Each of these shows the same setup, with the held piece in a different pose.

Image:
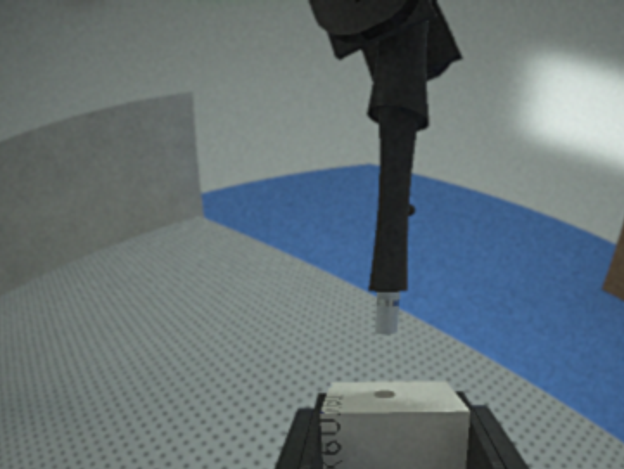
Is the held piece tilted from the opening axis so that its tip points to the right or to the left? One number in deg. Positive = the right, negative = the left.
-4

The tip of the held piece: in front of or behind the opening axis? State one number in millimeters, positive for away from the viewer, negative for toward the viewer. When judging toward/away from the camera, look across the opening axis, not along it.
-1.6

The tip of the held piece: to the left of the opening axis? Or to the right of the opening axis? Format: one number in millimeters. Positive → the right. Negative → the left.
0.4

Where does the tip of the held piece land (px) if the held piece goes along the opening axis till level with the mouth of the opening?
(386, 396)

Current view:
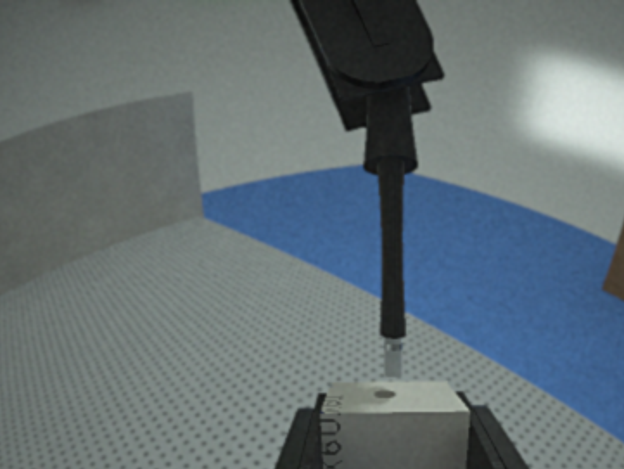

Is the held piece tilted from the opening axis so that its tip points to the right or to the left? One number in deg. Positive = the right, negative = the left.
0

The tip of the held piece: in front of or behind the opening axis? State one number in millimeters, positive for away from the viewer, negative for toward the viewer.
0.6

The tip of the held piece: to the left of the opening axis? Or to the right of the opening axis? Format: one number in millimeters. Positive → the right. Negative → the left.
1.8

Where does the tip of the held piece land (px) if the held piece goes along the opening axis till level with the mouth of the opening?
(392, 393)

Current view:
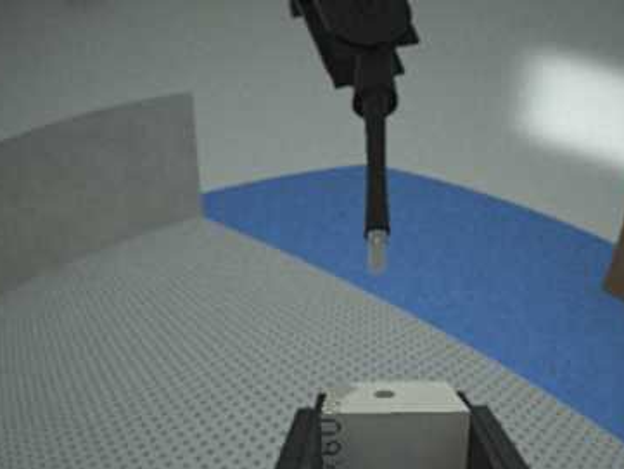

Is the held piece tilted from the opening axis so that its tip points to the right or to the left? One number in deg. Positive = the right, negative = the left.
0

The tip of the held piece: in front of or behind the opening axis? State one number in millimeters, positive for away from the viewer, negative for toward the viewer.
6.5

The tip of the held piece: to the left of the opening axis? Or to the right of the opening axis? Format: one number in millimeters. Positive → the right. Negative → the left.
-1.3

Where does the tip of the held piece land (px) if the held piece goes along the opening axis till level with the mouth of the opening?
(378, 386)

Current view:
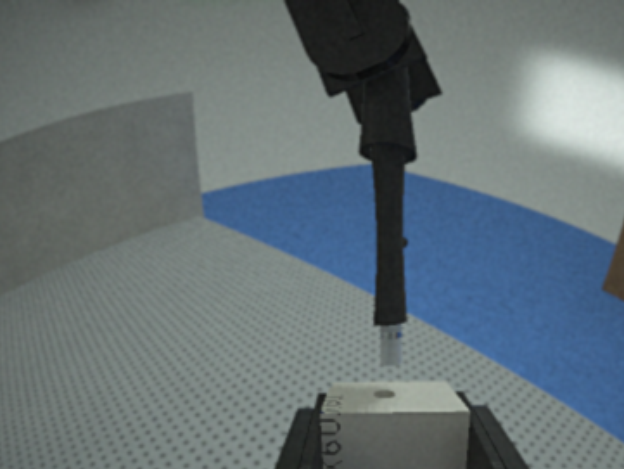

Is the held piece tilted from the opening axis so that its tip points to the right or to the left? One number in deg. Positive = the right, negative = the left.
0

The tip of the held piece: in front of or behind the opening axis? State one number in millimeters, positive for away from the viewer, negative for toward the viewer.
-0.3

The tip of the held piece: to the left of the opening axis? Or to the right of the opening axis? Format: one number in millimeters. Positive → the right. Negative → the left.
1.4

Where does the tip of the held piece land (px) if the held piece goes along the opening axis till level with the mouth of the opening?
(391, 394)

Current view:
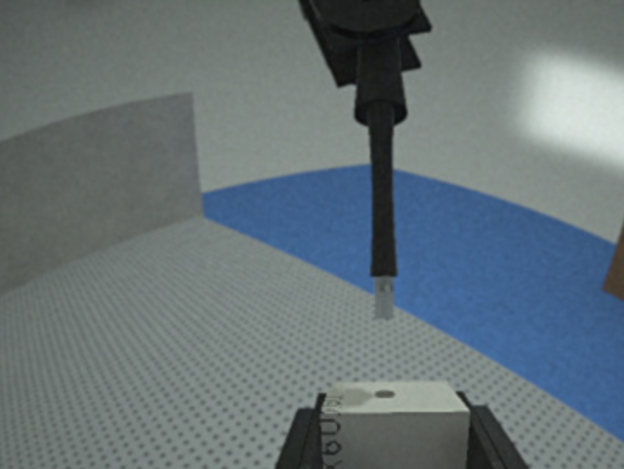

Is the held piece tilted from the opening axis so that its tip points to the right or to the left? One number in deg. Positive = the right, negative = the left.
0

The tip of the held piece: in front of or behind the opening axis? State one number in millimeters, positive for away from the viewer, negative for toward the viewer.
0.0

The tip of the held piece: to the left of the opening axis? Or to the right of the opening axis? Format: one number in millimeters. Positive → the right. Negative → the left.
0.0

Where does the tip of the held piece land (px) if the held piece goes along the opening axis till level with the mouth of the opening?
(384, 394)

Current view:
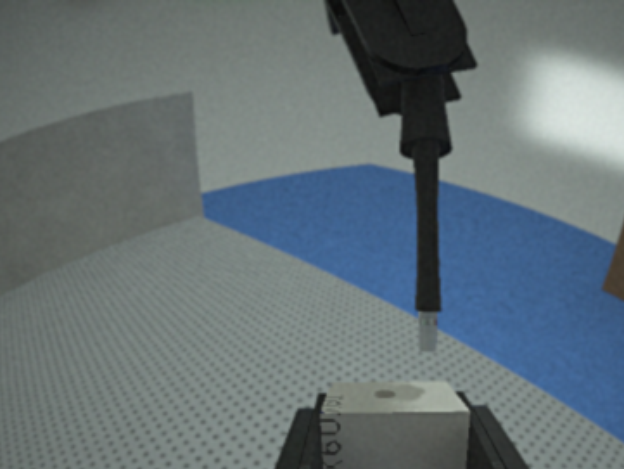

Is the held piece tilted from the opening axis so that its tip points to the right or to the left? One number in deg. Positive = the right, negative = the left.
0

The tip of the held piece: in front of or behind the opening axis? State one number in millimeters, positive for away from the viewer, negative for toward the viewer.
3.8

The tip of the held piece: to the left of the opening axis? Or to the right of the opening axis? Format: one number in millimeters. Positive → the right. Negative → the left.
9.0

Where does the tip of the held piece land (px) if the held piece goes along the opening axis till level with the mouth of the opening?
(426, 390)

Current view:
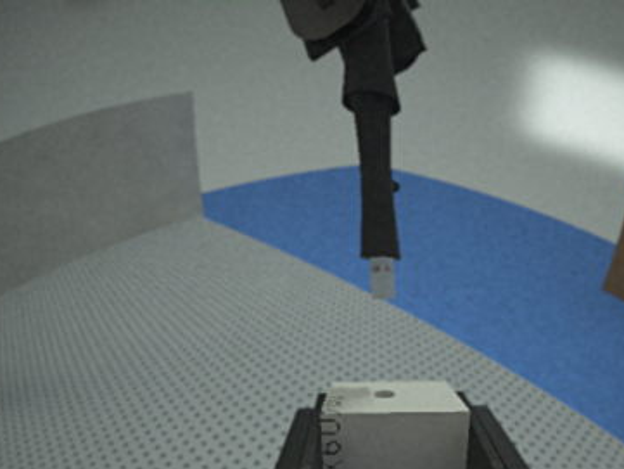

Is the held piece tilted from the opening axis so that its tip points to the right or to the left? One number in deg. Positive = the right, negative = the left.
2

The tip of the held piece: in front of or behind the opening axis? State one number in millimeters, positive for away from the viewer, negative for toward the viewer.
1.6

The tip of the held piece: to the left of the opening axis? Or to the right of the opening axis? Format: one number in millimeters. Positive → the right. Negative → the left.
0.0

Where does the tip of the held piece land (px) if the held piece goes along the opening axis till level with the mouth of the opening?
(384, 392)

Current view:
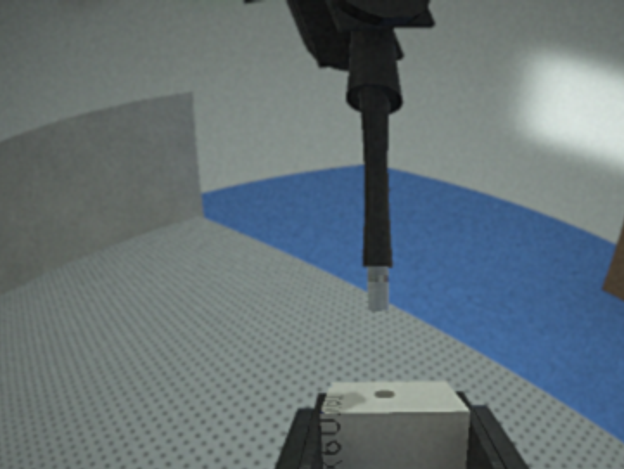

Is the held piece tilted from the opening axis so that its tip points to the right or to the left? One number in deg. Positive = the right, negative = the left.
0

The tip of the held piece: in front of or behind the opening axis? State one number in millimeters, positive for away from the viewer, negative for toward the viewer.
-3.3

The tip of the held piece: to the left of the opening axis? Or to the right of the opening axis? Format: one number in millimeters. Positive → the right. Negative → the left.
-1.1

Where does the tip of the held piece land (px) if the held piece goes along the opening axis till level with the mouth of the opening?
(379, 398)
